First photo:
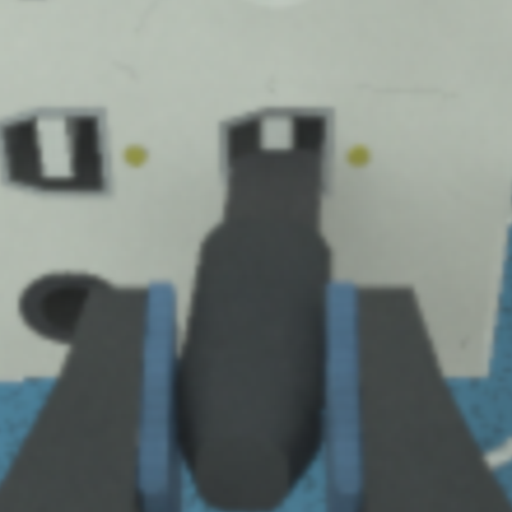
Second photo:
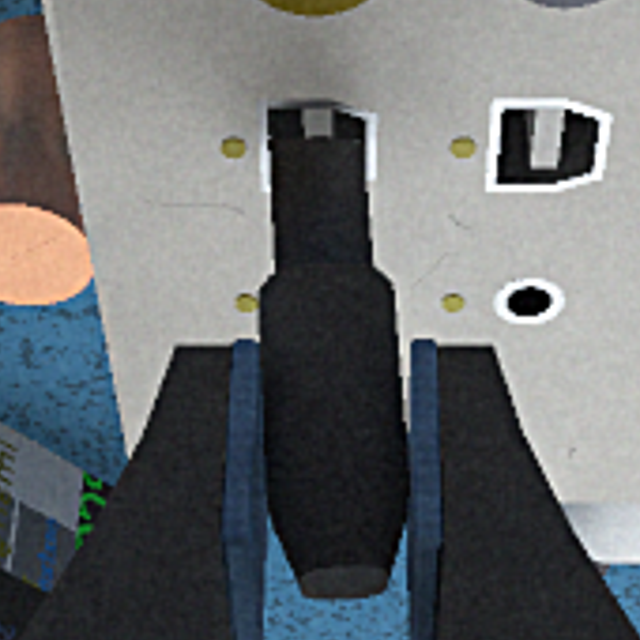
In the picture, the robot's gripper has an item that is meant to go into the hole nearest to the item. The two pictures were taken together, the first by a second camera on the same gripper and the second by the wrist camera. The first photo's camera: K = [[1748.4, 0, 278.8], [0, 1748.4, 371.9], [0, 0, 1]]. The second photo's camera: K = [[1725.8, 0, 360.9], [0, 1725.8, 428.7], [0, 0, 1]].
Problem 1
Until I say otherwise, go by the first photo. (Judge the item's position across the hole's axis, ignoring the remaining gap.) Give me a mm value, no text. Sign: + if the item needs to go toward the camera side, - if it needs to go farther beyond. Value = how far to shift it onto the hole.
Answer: 1.1

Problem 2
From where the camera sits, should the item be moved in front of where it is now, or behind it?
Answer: in front

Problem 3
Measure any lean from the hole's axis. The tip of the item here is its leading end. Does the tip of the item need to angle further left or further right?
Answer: Further left

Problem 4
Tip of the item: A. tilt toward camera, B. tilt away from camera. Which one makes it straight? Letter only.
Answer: A

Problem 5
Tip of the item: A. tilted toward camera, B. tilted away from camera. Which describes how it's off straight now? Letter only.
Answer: B

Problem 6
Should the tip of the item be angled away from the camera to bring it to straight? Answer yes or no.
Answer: no
